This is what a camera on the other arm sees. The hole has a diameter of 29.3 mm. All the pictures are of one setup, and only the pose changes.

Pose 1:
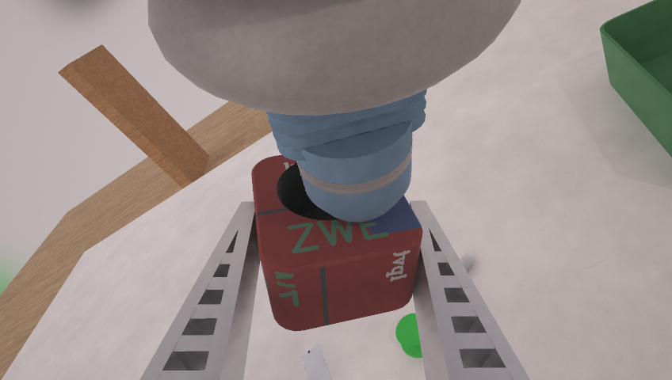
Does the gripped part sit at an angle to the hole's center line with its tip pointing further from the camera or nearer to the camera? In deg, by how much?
further, 9 deg

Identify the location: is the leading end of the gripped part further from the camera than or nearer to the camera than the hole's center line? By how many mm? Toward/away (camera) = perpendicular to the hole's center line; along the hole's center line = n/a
nearer, 6.4 mm

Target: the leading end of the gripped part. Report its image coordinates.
x=358, y=189

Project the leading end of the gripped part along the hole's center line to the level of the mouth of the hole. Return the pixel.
x=358, y=198

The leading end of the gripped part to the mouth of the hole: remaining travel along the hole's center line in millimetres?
3.2 mm

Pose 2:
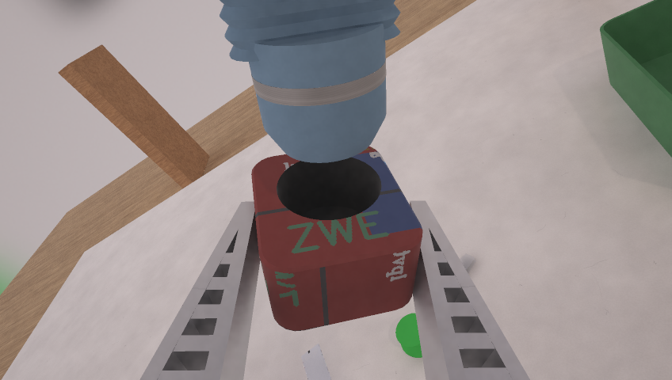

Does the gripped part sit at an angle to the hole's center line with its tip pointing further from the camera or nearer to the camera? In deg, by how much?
nearer, 3 deg

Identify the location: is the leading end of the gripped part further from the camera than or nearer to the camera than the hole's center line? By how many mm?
nearer, 9.2 mm

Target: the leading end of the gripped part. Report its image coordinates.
x=327, y=137

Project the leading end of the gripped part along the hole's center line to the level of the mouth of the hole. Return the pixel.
x=330, y=205

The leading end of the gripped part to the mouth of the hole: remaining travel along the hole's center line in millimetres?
20.7 mm

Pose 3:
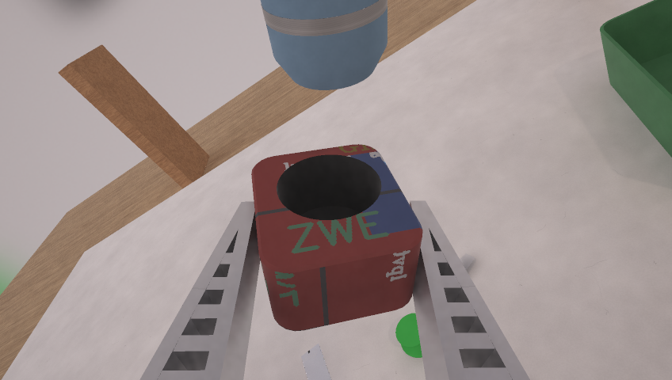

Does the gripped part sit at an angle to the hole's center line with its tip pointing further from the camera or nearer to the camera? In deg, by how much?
further, 6 deg

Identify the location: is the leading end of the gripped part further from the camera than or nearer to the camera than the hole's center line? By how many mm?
further, 7.7 mm

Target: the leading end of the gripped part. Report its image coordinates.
x=332, y=66

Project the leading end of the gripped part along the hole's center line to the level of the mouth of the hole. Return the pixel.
x=335, y=167

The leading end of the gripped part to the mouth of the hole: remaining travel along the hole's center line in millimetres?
30.5 mm
